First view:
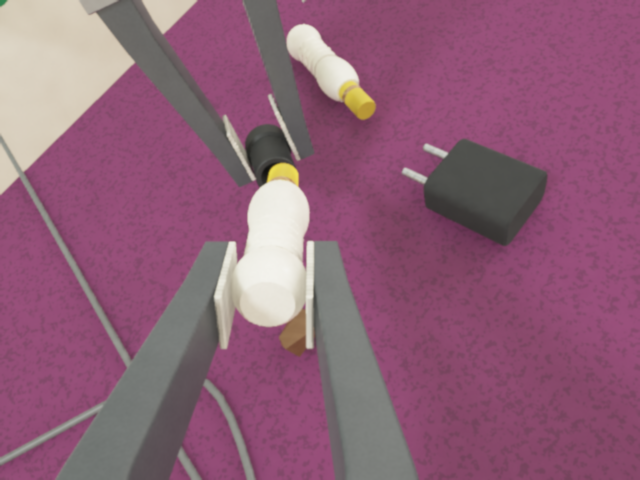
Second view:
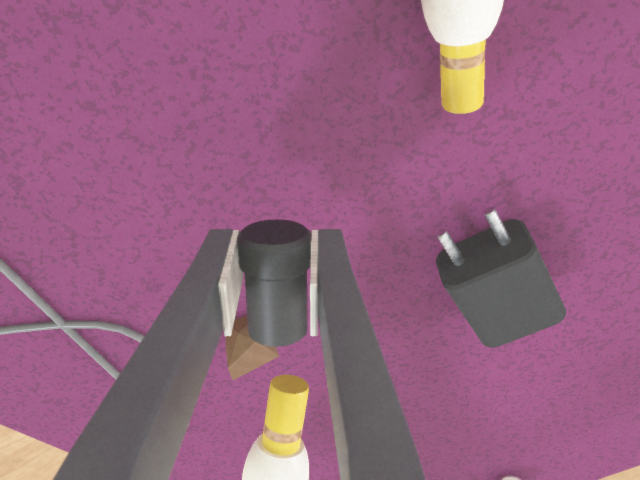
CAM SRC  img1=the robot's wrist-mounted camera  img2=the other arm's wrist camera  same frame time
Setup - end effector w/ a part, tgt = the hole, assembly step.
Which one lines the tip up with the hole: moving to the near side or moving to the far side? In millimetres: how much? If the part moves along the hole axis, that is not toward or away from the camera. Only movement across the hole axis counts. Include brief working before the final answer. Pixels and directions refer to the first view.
The first view: tip at (283, 176), hole at (276, 176)
The second view: tip at (290, 383), hole at (278, 330)
Let g be the gap along the axis, d the offset away from the first view's camera, and s the offset to the right in the first view
s ≈ 2.9 mm
In the first view it looks 1.1 mm out along the axis: 0.5 g + 0.87 d - 0.01 s = 1.1
In the second view it looks 17.4 mm out along the axis: 0.84 g - 0.55 d - 0.02 s = 17.4
Solving: g = 15.7 mm, d = -7.7 mm
Answer: Far side, 7.7 mm
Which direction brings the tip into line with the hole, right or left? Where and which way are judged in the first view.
Left
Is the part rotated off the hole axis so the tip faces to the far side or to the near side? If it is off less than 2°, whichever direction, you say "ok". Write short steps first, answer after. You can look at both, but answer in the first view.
Tip at (283, 176)
50 mm back along its center line: (276, 233)
If it were straight, that would be at (306, 244)
The difference has a component of 17.5 px to the near side
At about 2.28 px/mm, that's 17.5 / 2.28 = 7.7 mm
Its back end leans asin(7.7 / 50) = 9° that way, so its tip points to the far side
Answer: Far side
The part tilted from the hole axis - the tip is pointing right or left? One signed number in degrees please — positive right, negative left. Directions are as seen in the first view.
10
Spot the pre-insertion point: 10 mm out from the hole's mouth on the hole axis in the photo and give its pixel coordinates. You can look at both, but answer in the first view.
(280, 187)
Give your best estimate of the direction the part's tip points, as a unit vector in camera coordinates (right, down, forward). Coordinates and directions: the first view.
[-0.01, -0.49, 0.87]
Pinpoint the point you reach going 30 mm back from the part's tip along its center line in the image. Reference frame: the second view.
(277, 463)
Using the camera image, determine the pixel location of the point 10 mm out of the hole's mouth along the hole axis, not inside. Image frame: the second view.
(278, 355)
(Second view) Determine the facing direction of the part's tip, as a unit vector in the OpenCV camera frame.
[0.15, -0.96, -0.24]
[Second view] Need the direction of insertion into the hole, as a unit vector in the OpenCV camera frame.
[0.00, -0.91, -0.41]
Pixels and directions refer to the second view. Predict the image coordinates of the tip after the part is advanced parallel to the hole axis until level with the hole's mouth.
(288, 343)
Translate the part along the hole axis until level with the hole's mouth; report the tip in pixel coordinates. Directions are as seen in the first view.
(278, 160)
